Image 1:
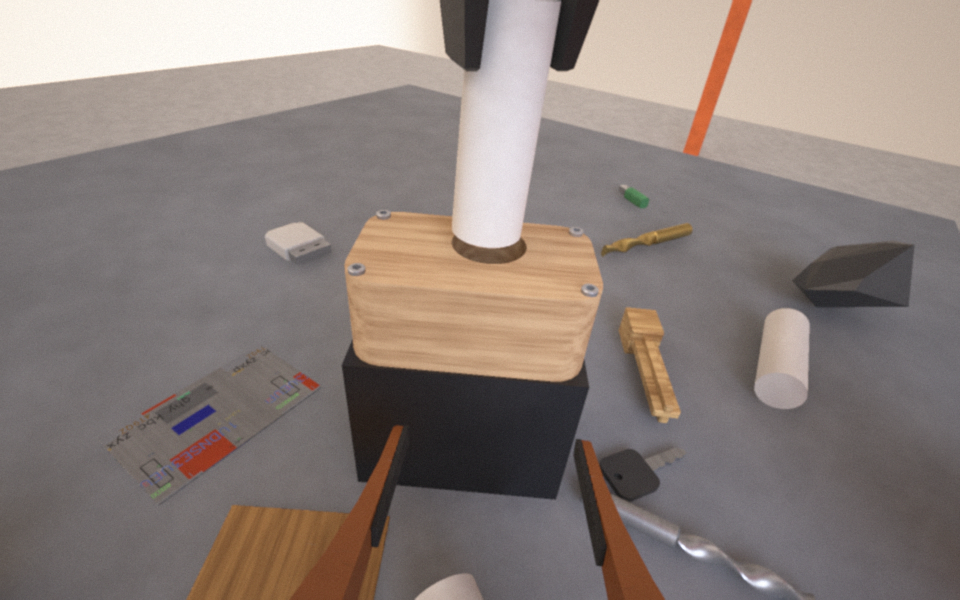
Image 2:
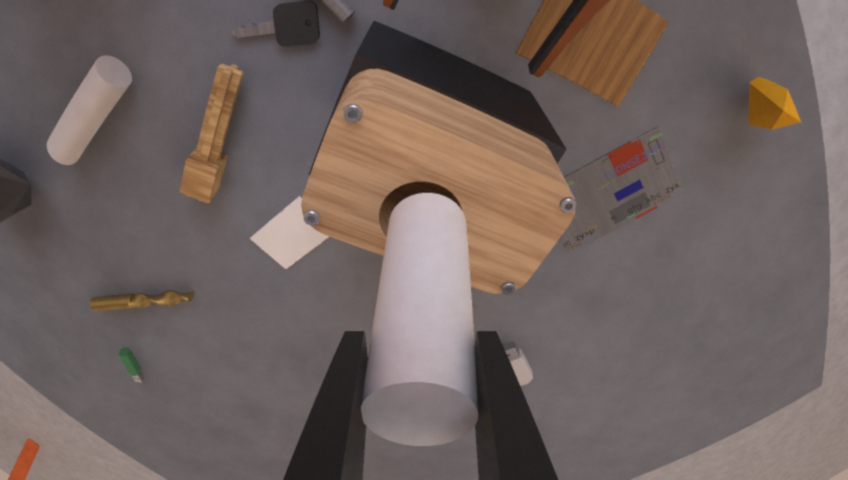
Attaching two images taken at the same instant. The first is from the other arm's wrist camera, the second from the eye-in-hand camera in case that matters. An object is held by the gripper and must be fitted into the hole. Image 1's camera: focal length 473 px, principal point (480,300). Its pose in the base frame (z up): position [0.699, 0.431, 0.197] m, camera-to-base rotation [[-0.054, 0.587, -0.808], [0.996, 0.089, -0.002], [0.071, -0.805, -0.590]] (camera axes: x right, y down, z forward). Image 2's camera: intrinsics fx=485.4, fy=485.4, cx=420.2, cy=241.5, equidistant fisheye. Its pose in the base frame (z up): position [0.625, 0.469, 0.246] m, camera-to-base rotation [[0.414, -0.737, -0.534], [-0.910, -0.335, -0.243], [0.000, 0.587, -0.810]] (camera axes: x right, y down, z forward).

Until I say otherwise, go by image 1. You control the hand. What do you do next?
Shift the object 2 mm right and 2 mm away from the camera. Then push it straight in.
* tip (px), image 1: (486,232)
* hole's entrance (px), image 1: (489,243)
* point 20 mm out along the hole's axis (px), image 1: (493,193)
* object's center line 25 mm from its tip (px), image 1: (494,165)
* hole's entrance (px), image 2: (420,218)
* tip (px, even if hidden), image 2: (427,224)
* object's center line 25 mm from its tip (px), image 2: (425,274)
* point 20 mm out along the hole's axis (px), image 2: (420,254)
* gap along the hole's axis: 6 mm
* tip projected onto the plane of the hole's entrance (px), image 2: (427,215)
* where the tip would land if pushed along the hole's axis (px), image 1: (484,246)
